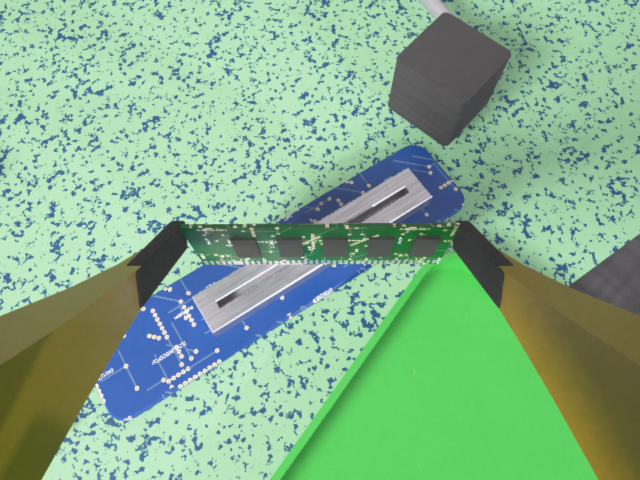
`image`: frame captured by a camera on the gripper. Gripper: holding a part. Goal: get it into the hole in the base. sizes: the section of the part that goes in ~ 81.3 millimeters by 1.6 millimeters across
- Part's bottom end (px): [320, 262]
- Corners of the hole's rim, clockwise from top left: [218, 300], [403, 187], [407, 193], [221, 306]
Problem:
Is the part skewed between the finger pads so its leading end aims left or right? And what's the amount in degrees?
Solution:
Right, 1°
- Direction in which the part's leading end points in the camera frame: [0.01, 0.38, 0.92]
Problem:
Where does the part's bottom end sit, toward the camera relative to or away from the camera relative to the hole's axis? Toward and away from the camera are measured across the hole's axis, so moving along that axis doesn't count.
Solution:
Toward
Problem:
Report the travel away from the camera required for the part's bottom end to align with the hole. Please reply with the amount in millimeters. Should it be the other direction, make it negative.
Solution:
9
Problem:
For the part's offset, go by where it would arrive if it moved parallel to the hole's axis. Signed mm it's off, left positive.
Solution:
-1 mm
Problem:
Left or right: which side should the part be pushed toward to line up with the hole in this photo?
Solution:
left
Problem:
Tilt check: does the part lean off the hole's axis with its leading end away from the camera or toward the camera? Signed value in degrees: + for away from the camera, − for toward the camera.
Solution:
0
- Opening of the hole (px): [316, 244]
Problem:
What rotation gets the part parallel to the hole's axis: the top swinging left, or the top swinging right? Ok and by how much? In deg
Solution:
0°
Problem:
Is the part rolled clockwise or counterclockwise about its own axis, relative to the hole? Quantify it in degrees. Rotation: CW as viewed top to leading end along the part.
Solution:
Clockwise, 33°
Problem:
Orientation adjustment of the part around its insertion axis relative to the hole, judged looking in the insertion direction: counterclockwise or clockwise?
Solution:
counterclockwise
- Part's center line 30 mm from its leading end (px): [319, 227]
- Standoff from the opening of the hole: 6 mm
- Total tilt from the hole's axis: 1°
